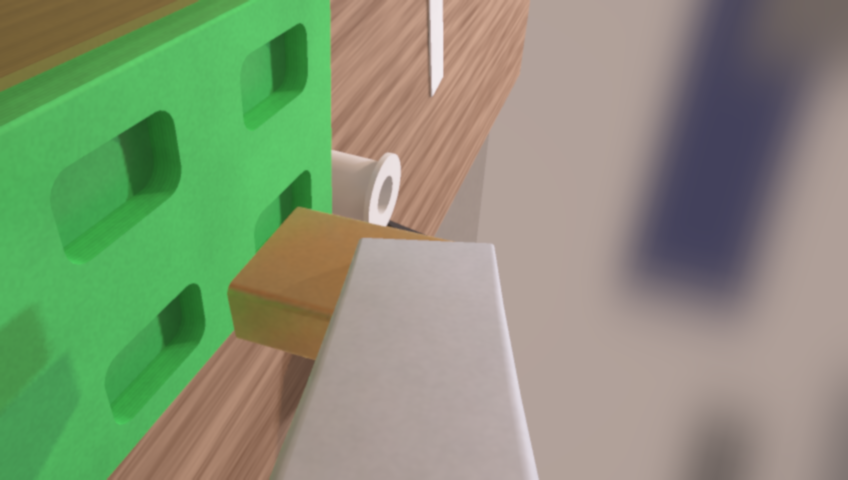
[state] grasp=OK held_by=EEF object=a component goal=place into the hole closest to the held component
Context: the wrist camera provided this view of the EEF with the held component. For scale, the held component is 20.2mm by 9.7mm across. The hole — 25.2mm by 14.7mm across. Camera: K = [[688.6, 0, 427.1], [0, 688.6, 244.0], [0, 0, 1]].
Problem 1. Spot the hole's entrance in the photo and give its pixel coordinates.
(124, 184)
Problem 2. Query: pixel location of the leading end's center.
(270, 269)
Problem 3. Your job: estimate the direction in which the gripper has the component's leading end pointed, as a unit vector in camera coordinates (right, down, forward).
[-0.95, -0.21, 0.25]
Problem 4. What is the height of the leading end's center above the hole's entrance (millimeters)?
22.8 mm
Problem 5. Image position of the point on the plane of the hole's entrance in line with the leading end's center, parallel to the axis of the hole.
(132, 229)
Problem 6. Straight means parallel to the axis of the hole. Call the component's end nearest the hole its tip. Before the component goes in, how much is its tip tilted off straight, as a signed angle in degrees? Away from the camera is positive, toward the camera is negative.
+2°
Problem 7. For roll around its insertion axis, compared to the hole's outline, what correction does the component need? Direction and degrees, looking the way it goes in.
Clockwise 2°
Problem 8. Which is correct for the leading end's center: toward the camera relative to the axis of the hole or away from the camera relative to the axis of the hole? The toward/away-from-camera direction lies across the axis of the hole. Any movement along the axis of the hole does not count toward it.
Away
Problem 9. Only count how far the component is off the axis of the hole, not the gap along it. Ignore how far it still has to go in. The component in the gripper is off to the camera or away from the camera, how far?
Away from the camera, 5.0 mm.
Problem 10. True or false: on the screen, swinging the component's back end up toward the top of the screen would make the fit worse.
True
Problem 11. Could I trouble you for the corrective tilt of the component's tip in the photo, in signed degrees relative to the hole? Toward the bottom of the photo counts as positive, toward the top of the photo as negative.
-2°
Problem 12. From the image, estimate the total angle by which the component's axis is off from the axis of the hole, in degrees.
3°
